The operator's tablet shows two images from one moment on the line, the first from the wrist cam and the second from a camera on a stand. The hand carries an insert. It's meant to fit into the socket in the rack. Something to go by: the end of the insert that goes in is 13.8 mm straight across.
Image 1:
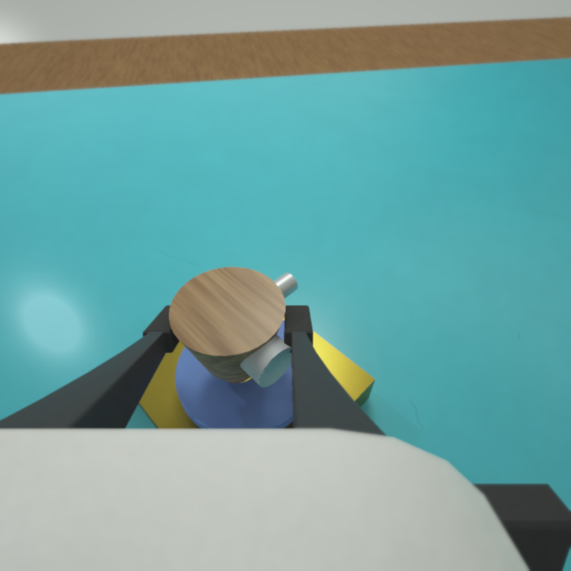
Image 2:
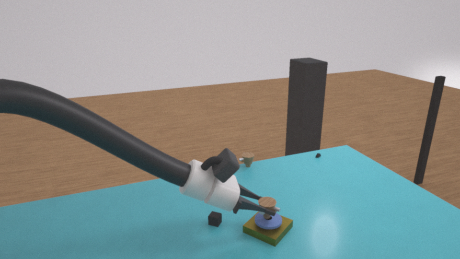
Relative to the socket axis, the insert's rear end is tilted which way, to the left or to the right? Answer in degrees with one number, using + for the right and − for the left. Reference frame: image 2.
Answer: 0
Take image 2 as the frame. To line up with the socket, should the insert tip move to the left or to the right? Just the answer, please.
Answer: right
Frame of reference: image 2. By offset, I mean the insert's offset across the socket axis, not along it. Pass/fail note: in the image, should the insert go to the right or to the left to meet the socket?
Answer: To the right
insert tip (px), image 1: x=237, y=367
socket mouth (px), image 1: x=238, y=364
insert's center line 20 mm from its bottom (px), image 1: x=232, y=335
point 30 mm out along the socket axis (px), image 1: x=229, y=313
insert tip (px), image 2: x=266, y=216
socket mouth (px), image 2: x=268, y=217
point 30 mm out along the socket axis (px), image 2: x=268, y=204
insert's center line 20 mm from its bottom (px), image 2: x=267, y=208
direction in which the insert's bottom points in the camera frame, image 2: [0.02, 0.93, 0.37]
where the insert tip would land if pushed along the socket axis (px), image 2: x=266, y=217
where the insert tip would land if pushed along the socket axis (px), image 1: x=237, y=370
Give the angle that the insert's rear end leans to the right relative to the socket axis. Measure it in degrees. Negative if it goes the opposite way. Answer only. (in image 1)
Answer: +1
